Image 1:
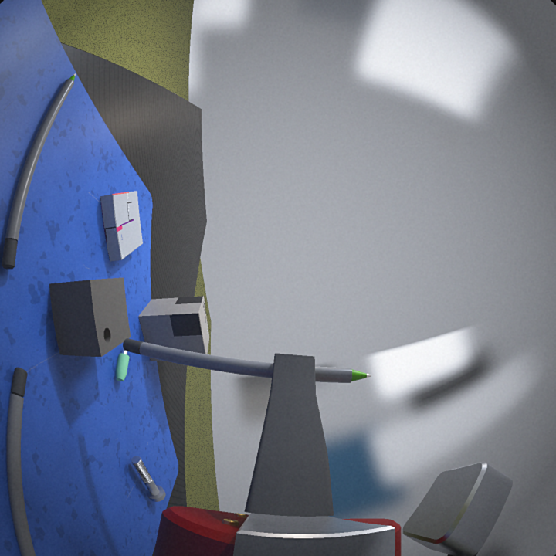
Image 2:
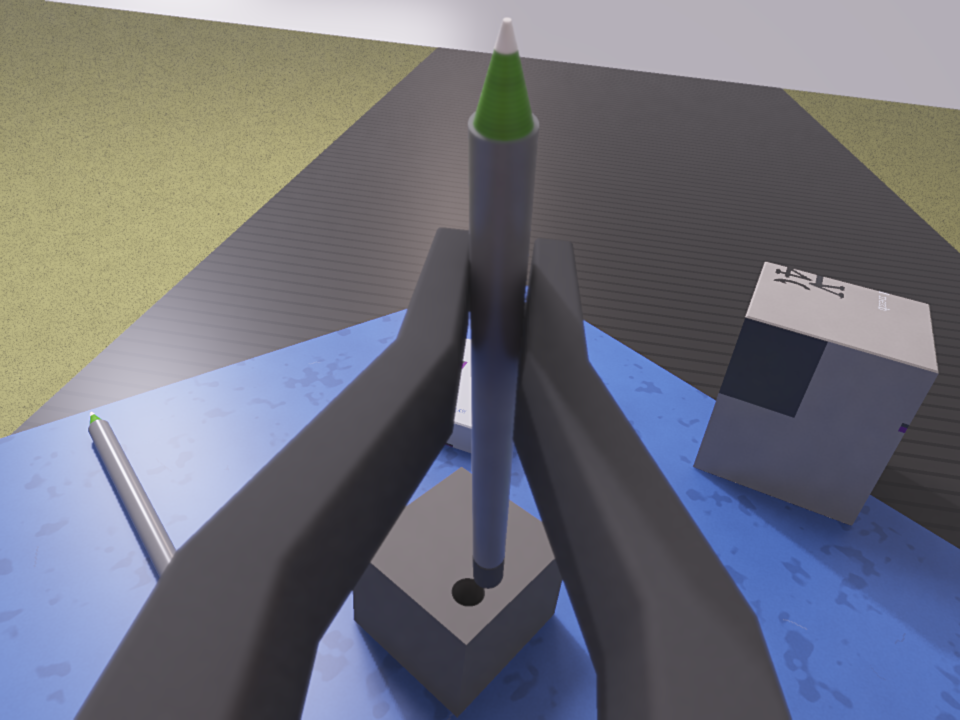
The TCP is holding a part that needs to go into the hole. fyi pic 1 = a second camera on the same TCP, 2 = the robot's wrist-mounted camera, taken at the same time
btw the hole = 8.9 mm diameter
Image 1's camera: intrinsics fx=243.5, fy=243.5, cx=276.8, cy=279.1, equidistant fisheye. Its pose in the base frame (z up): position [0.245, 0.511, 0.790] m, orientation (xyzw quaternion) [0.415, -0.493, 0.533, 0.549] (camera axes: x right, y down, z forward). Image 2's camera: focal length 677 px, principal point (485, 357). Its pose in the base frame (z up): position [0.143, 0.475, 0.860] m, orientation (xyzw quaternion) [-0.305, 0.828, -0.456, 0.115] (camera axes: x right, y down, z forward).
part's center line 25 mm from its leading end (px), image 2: (489, 531)
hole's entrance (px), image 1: (107, 335)
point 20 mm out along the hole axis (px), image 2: (474, 541)
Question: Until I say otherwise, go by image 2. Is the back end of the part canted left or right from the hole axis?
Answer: left
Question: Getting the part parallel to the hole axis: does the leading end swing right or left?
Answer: left
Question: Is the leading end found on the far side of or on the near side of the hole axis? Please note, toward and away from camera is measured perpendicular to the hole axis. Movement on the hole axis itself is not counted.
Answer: near side
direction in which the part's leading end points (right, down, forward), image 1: [-0.99, -0.07, 0.09]
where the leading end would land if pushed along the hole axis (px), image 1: (108, 344)
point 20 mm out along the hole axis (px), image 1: (135, 334)
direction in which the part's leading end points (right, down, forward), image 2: [-0.01, 0.64, 0.77]
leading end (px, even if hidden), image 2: (488, 575)
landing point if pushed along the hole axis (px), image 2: (483, 605)
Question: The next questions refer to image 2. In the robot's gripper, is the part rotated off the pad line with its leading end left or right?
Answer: right
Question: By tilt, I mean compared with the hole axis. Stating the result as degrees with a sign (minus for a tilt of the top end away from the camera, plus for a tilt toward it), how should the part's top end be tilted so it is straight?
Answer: -17°
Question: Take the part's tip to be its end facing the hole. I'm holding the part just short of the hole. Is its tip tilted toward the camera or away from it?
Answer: Away from the camera.
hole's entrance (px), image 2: (468, 592)
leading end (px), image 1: (125, 344)
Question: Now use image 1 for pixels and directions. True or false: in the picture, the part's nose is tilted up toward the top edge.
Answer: True
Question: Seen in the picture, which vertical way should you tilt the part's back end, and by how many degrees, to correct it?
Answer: Up, 11°
